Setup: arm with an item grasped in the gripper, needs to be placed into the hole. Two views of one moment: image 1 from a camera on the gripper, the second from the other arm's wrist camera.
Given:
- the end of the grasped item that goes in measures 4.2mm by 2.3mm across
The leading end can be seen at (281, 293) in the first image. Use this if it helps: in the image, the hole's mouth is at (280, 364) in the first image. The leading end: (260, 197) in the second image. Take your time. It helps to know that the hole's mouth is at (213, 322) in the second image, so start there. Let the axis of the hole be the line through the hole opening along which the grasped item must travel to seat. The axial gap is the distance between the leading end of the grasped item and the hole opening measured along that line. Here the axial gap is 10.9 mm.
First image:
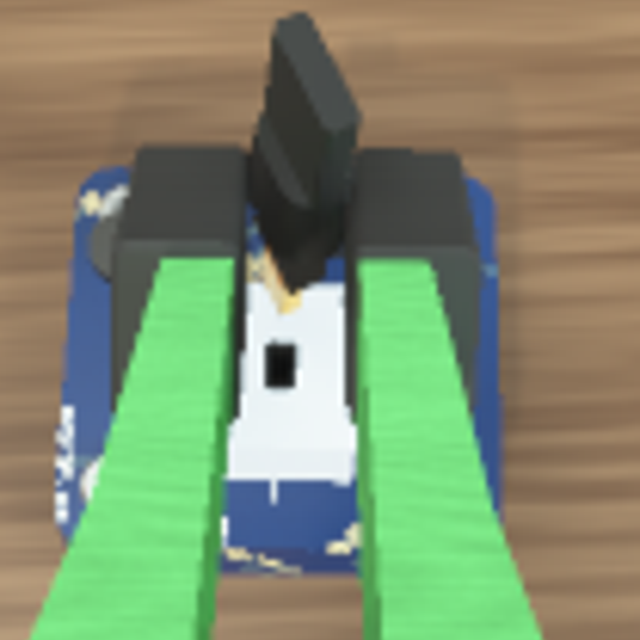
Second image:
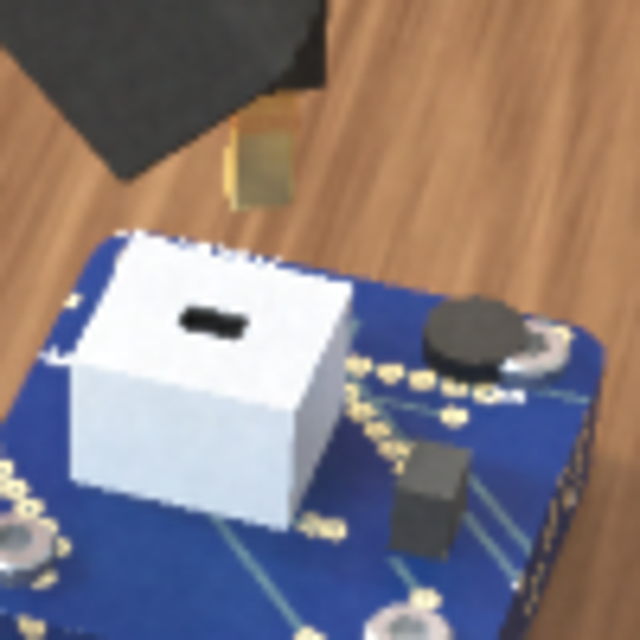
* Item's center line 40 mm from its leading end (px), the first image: (313, 90)
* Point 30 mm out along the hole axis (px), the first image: (281, 240)
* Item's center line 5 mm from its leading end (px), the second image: (262, 135)
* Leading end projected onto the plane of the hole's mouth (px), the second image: (253, 331)
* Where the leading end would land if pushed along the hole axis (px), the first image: (281, 335)
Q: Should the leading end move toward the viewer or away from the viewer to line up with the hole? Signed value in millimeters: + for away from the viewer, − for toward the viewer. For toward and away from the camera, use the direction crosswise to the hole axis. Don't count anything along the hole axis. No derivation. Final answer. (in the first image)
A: -2.9
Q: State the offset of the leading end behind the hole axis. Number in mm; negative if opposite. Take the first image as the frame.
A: +2.9
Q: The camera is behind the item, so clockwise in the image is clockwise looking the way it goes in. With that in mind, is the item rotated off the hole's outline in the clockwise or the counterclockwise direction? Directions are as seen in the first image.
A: It's rotated off in the counterclockwise direction.
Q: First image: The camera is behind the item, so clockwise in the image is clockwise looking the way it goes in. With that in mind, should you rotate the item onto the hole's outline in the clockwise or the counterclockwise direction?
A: Rotate it in the clockwise direction.
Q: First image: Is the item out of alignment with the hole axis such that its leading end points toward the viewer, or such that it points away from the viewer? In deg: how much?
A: 0°
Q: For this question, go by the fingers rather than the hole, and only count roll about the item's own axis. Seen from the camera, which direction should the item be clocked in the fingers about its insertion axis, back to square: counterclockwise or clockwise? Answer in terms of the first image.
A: clockwise
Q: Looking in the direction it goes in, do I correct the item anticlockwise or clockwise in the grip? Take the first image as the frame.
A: clockwise
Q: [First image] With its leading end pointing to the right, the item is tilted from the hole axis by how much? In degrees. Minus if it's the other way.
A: -3
